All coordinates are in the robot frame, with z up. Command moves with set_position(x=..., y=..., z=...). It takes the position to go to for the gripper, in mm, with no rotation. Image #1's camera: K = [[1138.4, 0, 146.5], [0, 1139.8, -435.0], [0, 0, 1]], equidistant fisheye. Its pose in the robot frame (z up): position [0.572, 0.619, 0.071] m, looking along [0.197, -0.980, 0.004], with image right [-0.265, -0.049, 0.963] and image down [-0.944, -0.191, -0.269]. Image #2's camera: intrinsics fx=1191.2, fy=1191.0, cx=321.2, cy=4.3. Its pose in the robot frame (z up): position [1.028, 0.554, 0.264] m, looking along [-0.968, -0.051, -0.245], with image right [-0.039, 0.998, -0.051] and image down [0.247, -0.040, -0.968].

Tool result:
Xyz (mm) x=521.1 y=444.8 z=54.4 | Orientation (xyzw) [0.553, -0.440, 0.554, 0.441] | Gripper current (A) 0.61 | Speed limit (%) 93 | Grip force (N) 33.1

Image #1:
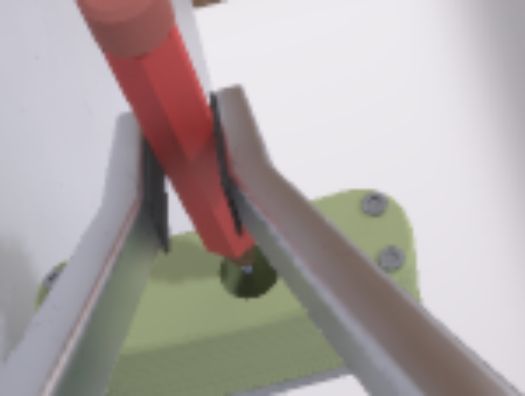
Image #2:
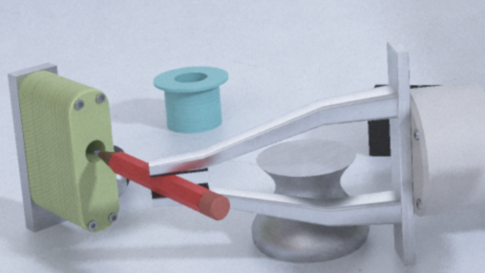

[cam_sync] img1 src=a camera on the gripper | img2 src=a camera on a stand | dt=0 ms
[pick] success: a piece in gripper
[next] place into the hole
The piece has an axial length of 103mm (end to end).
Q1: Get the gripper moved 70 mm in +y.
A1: set_position(x=521.1, y=514.8, z=54.4)
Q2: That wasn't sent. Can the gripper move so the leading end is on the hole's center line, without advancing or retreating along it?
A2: set_position(x=520.9, y=445.0, z=54.4)
